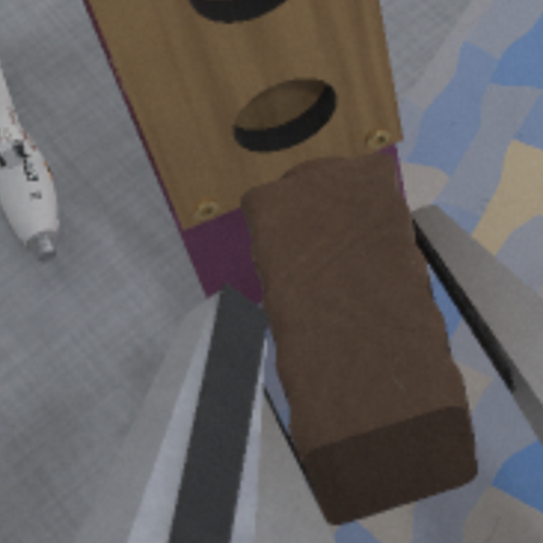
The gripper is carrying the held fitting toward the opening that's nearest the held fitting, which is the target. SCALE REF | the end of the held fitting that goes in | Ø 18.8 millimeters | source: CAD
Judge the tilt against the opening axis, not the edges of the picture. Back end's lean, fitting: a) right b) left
b

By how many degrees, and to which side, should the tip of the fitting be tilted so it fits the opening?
7.4° to the left

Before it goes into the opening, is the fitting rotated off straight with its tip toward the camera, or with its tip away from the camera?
It's rotated with its tip away from the camera.

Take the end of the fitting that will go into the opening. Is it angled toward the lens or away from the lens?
Away from the lens

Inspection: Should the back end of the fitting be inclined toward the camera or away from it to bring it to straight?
The back end should be inclined 5.8° away from the camera.

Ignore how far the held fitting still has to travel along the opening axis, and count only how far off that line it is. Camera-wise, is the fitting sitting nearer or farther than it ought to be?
nearer

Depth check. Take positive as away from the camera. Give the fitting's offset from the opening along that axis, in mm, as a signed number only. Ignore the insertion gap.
-3.0

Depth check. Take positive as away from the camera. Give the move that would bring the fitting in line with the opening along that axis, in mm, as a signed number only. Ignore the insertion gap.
+3.0
